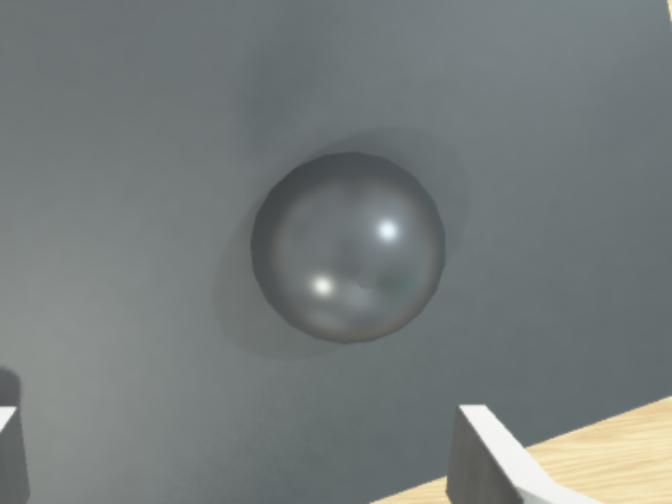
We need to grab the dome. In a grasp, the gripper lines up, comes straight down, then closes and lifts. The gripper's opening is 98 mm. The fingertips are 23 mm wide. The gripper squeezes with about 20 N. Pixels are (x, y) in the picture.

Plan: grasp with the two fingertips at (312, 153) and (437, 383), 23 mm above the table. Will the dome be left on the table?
Yes.
